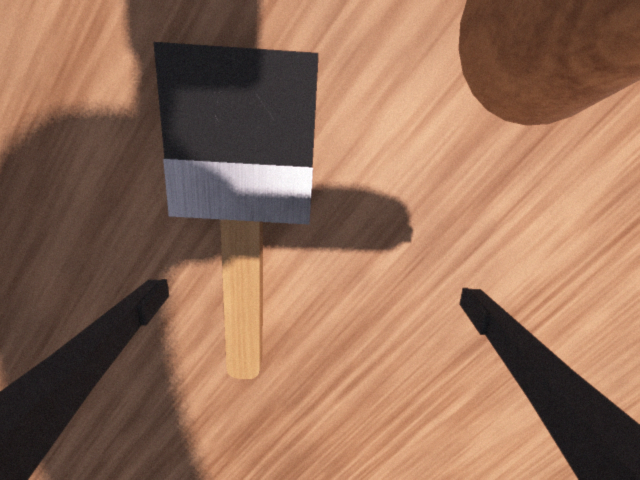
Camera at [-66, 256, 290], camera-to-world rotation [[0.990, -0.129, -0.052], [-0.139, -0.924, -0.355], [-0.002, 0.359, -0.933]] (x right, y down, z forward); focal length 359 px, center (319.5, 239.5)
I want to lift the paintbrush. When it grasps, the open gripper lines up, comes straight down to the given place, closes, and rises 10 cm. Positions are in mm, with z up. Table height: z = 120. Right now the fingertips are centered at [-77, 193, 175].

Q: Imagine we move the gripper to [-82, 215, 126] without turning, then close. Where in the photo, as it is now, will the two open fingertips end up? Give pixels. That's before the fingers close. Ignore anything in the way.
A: [187, 195] and [412, 202]

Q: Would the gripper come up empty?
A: Yes
